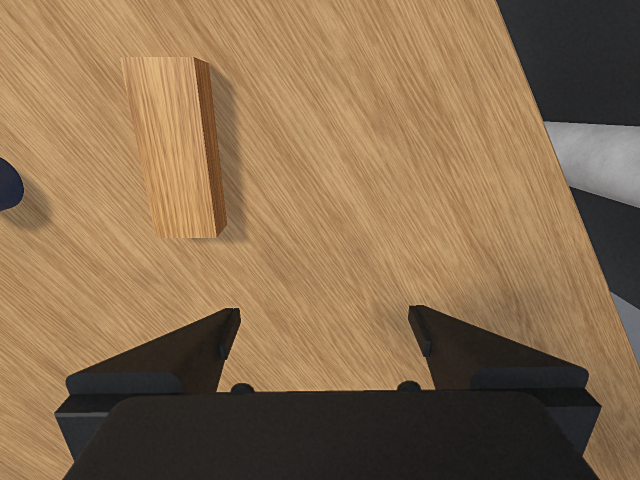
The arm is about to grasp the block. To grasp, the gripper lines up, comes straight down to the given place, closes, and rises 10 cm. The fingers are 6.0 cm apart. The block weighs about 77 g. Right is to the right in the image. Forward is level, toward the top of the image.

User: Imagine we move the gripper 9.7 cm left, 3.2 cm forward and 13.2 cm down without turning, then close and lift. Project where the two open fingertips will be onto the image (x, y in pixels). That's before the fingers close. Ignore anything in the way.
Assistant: [139, 165] and [226, 163]

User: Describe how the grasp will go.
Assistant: It's held firmly, and lifts cleanly.

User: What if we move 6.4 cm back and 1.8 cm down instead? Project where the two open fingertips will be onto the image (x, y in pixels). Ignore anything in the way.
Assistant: [260, 404] and [385, 403]

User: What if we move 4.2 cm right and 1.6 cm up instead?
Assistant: [364, 345] and [557, 342]

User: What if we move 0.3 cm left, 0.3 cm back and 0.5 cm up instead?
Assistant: [230, 329] and [402, 327]

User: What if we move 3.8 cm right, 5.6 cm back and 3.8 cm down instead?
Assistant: [338, 363] and [452, 361]
